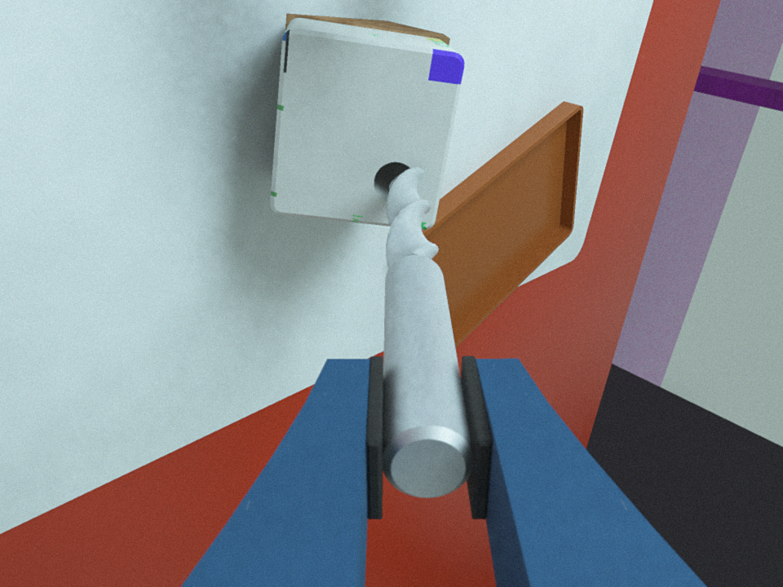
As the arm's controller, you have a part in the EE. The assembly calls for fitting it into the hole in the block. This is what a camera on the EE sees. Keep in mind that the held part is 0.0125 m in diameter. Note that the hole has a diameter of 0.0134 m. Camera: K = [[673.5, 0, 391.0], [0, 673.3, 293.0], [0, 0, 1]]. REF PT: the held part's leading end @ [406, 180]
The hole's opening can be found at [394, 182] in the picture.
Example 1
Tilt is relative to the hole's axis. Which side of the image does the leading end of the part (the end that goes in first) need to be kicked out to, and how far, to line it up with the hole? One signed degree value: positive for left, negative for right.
5°
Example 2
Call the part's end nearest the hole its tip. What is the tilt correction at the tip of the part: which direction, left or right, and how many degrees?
Left, 5°
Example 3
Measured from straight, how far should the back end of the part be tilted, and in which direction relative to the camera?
2°, away from the camera
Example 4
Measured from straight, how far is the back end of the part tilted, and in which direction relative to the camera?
2°, toward the camera
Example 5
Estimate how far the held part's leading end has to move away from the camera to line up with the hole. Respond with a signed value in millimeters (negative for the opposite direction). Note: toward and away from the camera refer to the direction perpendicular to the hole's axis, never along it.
0.3
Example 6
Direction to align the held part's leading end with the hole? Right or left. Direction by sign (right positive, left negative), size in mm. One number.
-3.8
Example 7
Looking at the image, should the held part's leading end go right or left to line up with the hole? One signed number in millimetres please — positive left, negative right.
3.8
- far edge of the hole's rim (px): [401, 201]
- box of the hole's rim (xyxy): [373, 161, 415, 202]
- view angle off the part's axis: 17°
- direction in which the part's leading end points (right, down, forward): [0.00, -0.44, 0.90]
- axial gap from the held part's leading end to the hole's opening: 2.9 mm
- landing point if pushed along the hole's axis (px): [405, 177]
